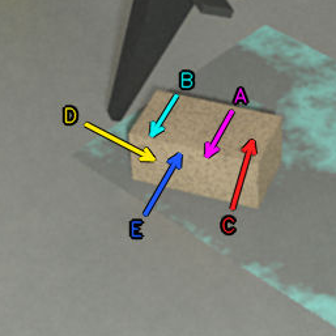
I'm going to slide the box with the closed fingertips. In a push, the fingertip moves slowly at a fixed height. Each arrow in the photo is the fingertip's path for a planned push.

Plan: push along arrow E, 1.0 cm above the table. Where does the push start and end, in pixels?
From (145, 213) to (179, 155)

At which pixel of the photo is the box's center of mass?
(206, 148)

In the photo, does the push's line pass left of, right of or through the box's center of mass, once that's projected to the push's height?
Left of it

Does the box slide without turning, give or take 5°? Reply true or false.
false
